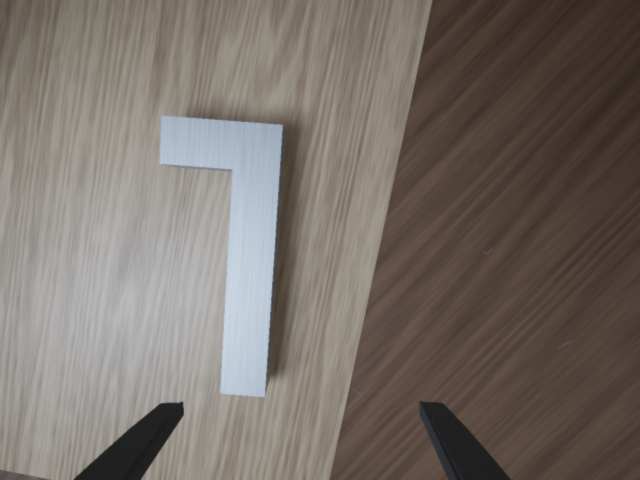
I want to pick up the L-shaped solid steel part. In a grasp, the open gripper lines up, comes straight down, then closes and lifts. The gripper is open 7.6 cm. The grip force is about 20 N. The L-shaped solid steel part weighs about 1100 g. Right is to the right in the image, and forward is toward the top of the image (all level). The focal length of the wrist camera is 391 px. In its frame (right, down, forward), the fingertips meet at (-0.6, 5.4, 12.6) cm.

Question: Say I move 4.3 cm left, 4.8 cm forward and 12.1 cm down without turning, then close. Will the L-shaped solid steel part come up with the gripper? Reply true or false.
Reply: true

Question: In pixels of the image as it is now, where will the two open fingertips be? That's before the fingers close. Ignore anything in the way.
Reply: (182, 231) and (304, 230)

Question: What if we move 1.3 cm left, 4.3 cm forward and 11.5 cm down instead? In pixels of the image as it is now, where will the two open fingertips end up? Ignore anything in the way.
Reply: (227, 240) and (353, 239)

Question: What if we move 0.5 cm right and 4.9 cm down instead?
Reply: (235, 350) and (405, 350)

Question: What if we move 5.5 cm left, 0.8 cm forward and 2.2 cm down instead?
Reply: (60, 357) and (259, 356)
